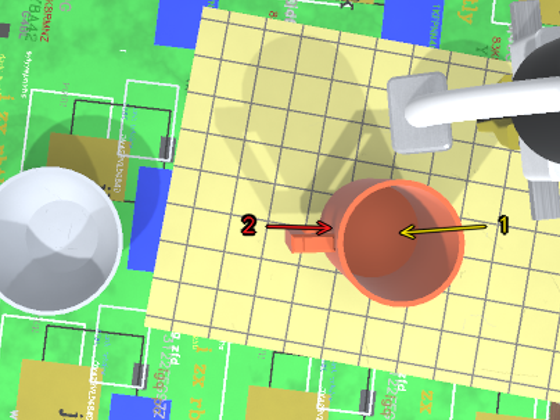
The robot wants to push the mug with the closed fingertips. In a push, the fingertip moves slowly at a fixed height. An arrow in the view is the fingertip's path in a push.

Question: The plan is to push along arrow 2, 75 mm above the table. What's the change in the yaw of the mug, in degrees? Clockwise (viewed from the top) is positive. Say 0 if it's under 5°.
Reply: 0
